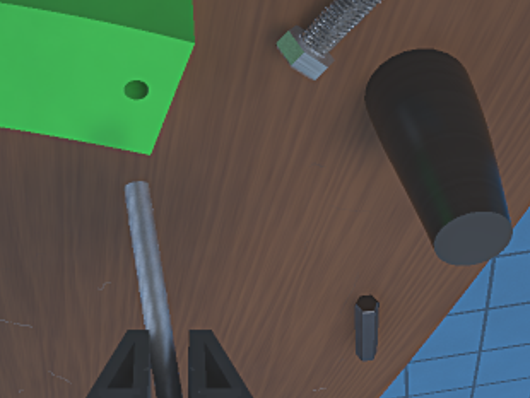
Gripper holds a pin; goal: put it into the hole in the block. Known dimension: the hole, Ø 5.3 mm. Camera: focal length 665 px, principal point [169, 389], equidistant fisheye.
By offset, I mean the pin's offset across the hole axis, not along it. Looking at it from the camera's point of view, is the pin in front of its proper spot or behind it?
behind

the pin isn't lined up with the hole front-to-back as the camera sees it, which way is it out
back, away from the camera

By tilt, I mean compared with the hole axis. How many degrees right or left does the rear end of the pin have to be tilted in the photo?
11° left.

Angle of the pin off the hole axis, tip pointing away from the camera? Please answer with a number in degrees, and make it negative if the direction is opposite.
-23

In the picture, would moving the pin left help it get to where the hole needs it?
Yes

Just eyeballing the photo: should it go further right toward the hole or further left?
It should go further left.

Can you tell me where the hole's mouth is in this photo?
[136, 90]

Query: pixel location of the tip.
[136, 186]

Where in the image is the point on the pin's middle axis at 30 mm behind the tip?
[160, 342]

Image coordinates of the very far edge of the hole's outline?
[135, 99]

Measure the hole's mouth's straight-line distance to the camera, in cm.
14.6 cm

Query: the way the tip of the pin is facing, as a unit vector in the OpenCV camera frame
[-0.16, -0.99, 0.07]

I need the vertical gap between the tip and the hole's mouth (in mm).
28.1 mm

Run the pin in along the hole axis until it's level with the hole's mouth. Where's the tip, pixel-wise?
[140, 97]
